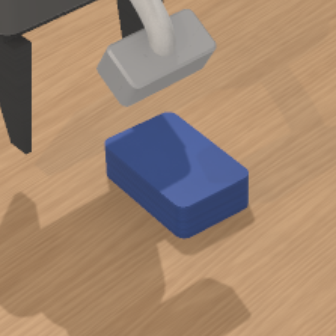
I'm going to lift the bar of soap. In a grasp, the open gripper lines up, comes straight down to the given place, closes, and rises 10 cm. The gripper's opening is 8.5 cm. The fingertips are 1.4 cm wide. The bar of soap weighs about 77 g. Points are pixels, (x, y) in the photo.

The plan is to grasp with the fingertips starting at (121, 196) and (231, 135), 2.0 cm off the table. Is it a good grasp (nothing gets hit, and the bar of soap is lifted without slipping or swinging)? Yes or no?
Yes
